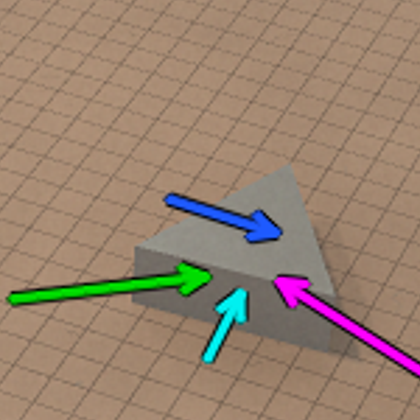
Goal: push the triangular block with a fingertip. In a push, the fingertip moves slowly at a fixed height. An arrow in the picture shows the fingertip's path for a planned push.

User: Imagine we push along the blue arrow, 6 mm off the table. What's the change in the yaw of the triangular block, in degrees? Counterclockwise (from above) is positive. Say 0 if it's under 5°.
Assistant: -31
